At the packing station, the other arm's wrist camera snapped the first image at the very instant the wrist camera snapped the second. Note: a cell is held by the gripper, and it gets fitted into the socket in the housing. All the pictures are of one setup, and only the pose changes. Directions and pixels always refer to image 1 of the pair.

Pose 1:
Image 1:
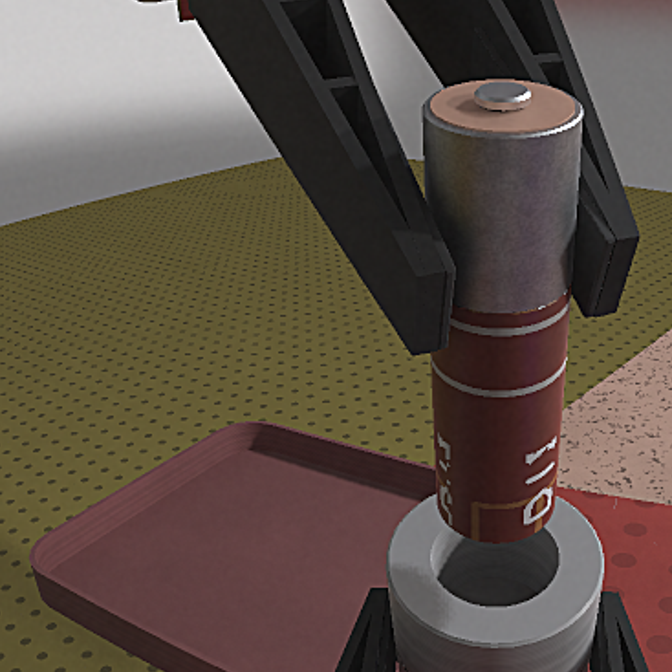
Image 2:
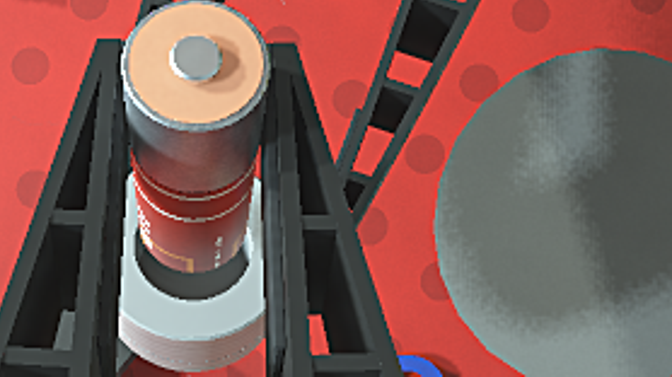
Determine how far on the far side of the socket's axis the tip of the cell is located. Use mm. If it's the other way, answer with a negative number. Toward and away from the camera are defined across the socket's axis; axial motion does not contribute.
0.0

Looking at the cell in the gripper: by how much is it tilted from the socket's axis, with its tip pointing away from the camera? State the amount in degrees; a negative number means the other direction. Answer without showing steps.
0

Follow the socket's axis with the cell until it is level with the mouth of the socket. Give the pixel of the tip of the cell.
(495, 556)

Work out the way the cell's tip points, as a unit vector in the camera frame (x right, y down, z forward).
[-0.01, 0.80, 0.60]

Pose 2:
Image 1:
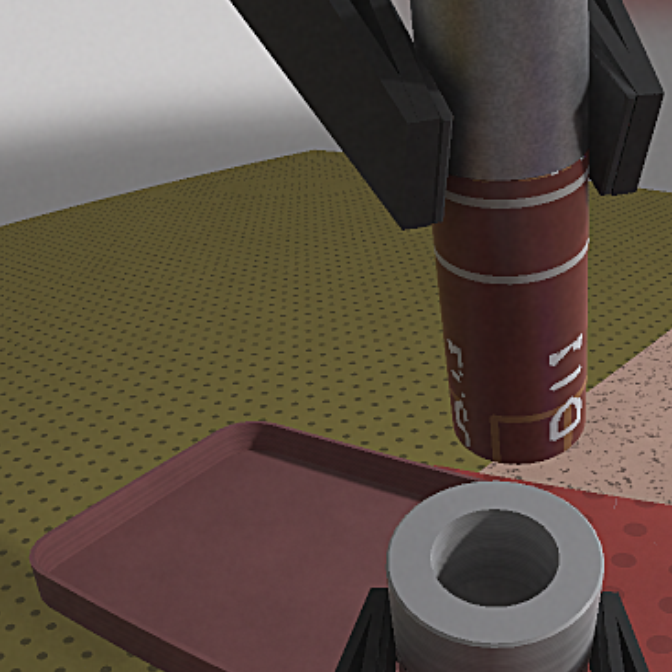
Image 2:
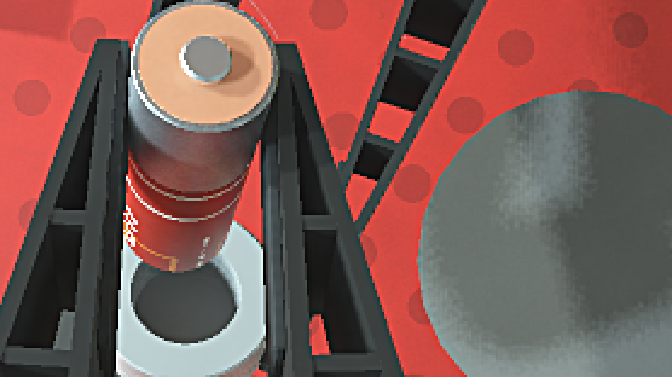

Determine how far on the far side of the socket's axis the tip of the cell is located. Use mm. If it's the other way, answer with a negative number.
-2.4

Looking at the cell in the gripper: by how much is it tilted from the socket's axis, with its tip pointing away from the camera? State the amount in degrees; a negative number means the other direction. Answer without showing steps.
1

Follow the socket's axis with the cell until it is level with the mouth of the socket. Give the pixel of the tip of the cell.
(513, 570)

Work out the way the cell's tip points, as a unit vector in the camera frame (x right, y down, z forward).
[0.05, 0.79, 0.62]

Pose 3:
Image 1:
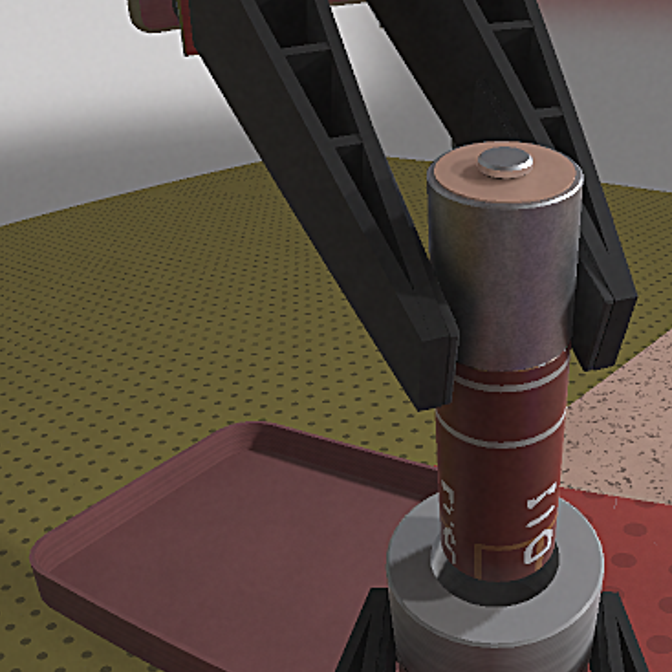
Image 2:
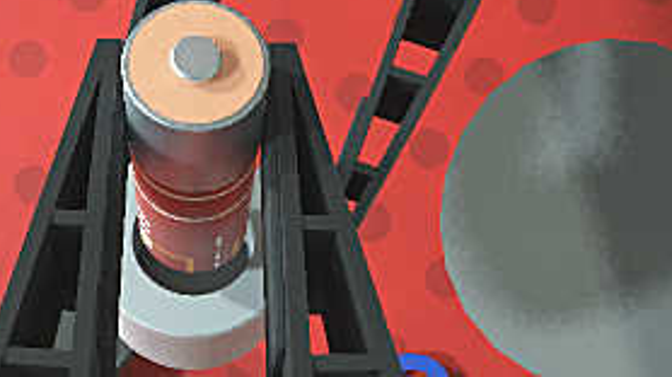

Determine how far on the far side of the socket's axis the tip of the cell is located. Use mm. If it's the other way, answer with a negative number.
-0.8

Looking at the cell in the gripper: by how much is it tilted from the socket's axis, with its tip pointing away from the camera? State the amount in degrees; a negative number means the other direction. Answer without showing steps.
0

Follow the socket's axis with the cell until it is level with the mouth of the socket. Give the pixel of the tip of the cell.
(497, 560)

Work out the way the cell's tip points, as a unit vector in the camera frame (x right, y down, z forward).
[-0.01, 0.80, 0.60]

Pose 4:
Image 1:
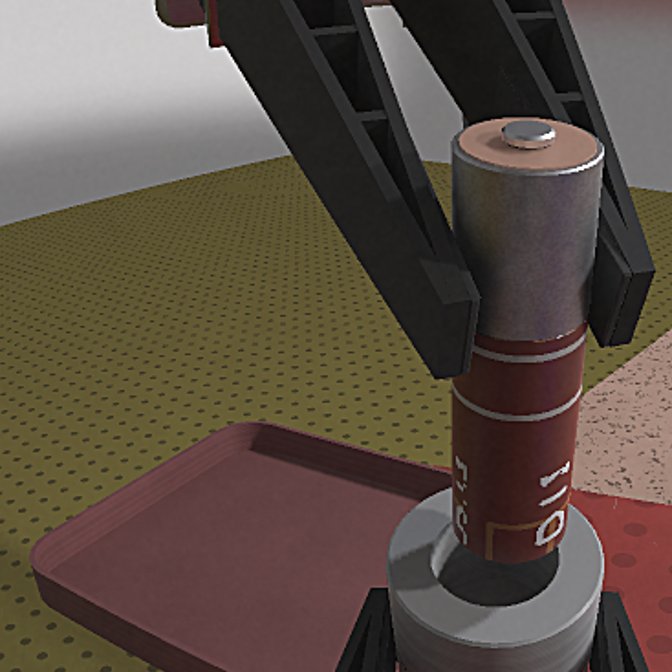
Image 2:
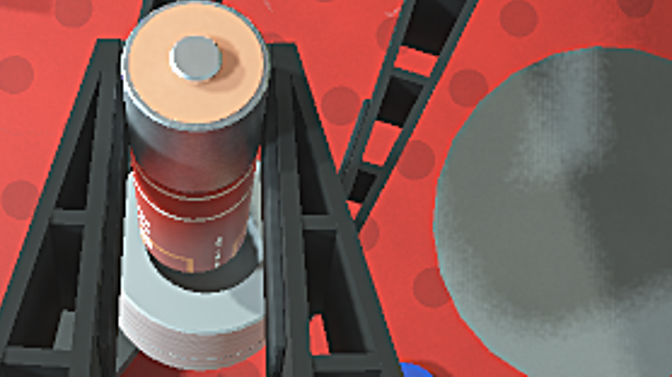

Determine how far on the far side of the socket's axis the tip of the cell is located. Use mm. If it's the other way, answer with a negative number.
0.7

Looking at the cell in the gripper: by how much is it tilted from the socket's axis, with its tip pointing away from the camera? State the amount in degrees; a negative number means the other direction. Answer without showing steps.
-2

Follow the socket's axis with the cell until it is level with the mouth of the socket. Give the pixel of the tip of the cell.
(508, 552)

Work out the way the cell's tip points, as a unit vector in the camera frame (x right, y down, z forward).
[-0.03, 0.82, 0.57]
